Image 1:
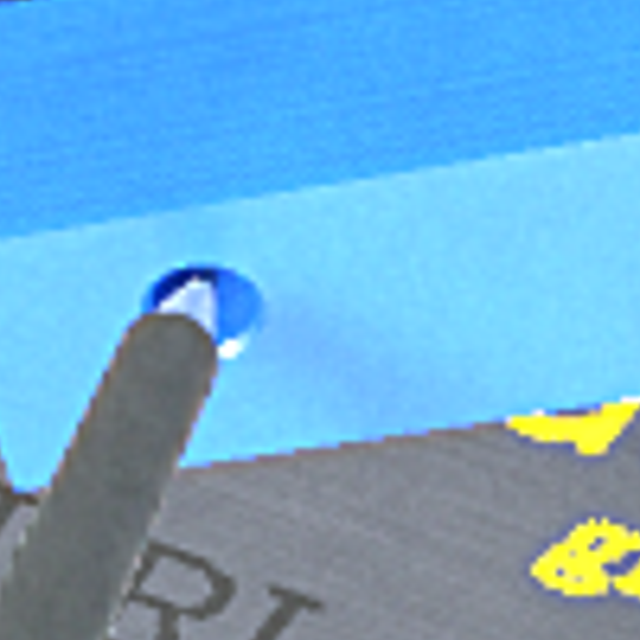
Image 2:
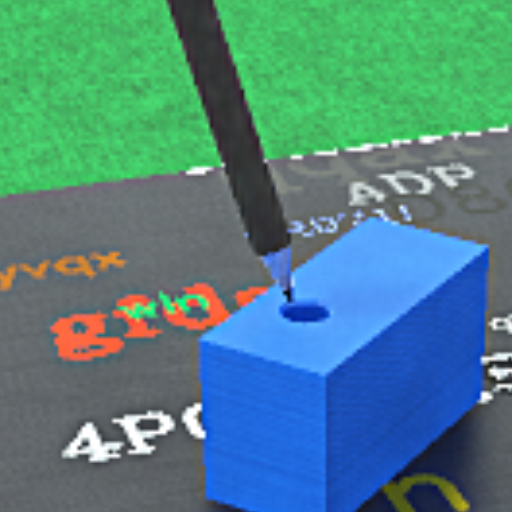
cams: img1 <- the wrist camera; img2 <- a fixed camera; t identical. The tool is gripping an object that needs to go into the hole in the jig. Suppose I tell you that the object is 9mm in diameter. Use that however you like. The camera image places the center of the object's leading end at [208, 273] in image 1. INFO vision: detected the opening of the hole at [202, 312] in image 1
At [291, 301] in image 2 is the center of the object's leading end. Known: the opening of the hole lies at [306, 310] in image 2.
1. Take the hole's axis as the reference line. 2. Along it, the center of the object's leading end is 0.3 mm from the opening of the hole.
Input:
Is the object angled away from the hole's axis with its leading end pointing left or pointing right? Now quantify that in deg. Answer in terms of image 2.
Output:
right, 16°
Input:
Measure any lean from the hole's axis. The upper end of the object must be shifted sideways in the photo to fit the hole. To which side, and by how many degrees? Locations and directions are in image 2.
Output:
Right, 16°
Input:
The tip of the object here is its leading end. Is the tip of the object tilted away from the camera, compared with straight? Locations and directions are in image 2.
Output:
Yes
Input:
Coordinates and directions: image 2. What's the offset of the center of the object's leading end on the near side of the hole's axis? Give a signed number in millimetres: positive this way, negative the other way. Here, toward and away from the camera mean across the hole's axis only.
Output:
-4
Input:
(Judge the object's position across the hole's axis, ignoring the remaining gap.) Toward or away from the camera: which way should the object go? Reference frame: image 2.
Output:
Toward the camera
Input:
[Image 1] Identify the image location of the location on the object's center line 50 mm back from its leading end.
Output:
[54, 607]
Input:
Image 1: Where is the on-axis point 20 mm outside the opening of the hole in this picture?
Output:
[201, 467]
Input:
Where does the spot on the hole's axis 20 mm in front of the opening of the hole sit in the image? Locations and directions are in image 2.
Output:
[305, 222]
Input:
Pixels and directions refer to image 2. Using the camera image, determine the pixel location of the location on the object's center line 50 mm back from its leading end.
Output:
[219, 87]
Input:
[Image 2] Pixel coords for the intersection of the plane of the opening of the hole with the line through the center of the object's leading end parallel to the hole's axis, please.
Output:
[291, 302]
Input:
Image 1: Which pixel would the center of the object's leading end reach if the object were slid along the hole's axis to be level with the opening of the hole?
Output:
[208, 271]
